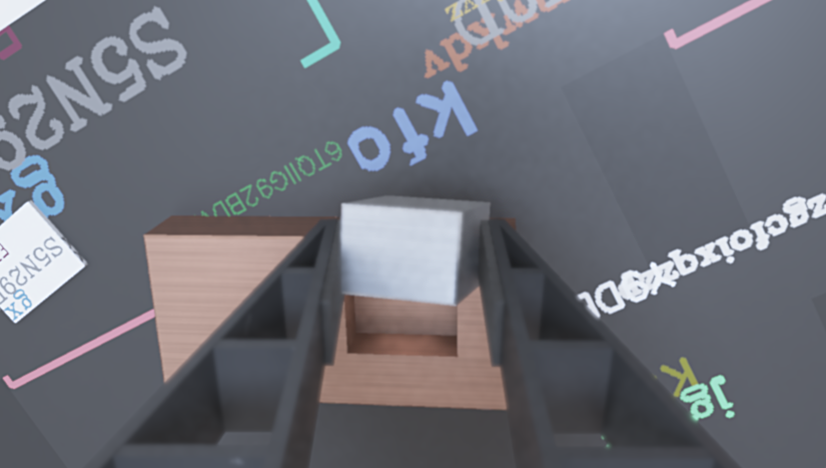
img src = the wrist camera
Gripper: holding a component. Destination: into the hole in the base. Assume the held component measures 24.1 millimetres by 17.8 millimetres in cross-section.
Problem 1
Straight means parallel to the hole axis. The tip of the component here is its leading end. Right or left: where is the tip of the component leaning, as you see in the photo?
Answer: right
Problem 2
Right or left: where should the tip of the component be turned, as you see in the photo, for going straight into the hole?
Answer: left
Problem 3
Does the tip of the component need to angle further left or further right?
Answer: Further left
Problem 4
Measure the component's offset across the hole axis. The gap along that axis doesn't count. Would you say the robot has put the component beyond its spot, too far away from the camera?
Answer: No
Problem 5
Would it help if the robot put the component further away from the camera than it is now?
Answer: Yes
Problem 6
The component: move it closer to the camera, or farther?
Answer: Farther
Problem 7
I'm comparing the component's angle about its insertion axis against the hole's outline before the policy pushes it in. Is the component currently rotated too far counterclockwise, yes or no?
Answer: No.
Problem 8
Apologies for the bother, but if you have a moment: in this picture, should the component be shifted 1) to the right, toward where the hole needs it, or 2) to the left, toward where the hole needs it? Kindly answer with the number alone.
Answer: 2
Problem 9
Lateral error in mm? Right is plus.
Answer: 2.9 mm
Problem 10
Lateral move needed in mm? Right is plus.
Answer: -2.9 mm
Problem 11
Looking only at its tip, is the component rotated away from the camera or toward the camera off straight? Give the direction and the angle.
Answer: Away from the camera, 9°
